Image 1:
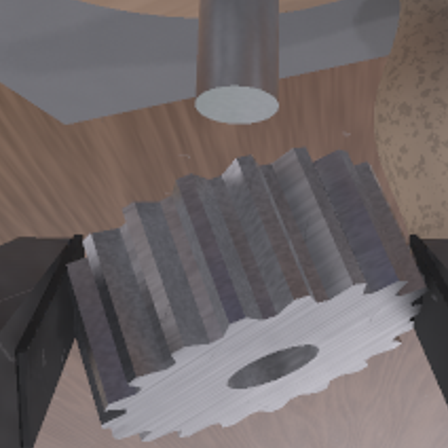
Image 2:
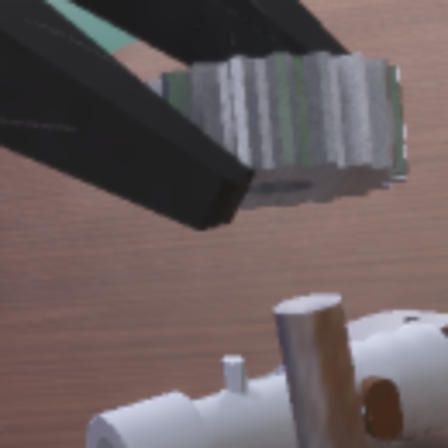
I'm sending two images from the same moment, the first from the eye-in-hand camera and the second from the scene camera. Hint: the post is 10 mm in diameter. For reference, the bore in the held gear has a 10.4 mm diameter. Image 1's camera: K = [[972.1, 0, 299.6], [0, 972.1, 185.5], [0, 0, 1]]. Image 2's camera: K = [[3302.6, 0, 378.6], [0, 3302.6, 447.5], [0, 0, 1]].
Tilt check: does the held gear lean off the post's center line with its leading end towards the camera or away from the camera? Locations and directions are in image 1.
Away
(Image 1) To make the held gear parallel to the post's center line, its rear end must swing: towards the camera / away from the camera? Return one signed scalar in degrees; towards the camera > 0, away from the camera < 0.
-6
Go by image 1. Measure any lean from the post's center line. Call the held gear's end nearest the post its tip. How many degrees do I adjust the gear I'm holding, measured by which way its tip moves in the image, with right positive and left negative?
21°
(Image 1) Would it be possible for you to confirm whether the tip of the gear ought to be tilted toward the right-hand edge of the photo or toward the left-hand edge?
It ought to be tilted toward the right-hand edge.
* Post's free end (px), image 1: (236, 105)
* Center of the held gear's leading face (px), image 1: (225, 242)
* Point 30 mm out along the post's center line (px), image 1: (231, 354)
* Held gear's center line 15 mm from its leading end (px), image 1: (272, 364)
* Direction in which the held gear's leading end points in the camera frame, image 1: [-0.36, -0.83, 0.42]
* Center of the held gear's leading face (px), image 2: (278, 187)
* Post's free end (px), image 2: (307, 303)
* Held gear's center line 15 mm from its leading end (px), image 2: (269, 83)
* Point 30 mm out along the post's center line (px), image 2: (270, 99)
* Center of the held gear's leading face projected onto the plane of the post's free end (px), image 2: (300, 306)
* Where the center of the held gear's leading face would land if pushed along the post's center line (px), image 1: (229, 102)
